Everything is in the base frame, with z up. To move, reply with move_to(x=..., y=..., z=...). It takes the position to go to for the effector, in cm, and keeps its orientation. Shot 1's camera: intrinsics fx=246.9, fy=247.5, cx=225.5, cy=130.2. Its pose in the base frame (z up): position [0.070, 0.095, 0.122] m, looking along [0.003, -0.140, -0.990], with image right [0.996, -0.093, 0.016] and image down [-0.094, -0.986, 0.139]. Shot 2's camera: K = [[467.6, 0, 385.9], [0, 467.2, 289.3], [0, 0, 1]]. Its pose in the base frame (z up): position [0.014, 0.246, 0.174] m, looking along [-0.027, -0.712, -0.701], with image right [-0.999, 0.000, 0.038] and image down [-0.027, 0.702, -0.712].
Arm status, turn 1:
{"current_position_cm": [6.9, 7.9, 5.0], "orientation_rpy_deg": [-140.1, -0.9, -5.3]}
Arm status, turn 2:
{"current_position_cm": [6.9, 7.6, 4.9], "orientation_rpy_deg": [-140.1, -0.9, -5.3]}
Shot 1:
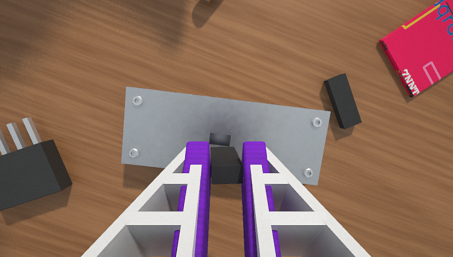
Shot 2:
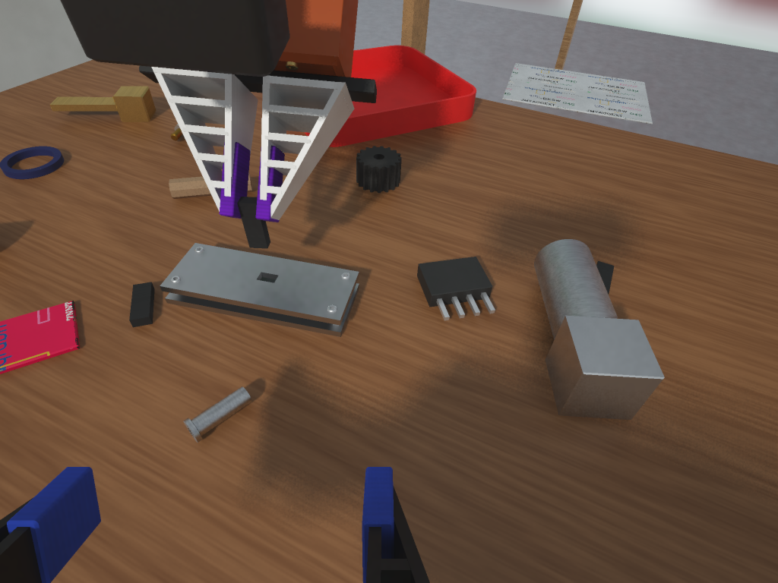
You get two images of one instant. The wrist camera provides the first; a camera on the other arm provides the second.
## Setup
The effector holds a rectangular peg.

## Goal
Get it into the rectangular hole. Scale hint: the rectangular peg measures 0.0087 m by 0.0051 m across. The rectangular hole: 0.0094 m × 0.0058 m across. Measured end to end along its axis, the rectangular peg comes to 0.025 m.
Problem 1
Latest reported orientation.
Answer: [-140.1, -0.9, -5.3]
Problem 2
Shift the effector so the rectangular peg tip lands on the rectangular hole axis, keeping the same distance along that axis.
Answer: move_to(x=6.8, y=7.8, z=4.9)
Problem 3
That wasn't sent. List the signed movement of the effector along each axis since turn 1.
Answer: [0.0, -0.3, -0.1]
